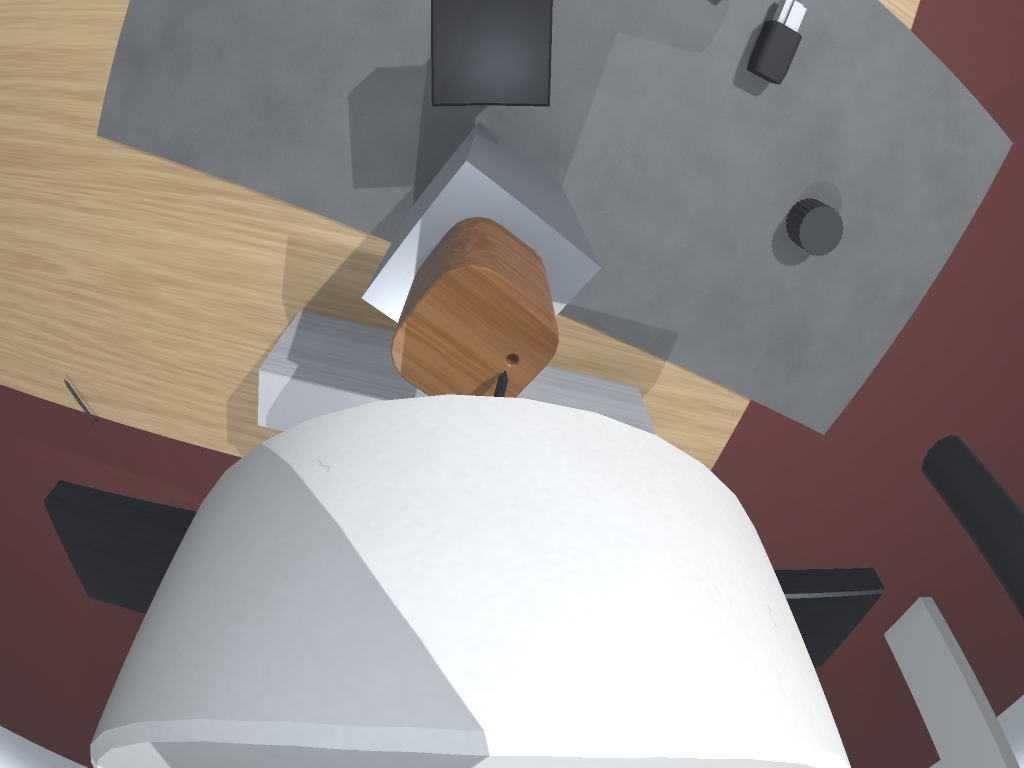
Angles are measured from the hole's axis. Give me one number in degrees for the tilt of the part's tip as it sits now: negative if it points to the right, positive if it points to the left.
-9°

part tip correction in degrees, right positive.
-9

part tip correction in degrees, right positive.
-9

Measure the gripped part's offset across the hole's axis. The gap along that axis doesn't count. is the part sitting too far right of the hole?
no

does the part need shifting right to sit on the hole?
yes

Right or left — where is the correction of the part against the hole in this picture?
Right

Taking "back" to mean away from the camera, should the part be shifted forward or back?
forward

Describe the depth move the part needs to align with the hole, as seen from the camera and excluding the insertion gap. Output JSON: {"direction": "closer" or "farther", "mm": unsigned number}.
{"direction": "closer", "mm": 2.3}

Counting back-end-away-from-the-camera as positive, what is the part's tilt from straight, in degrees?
4 degrees

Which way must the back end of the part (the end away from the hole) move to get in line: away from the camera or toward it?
Toward it

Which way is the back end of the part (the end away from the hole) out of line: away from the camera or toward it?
Away from the camera
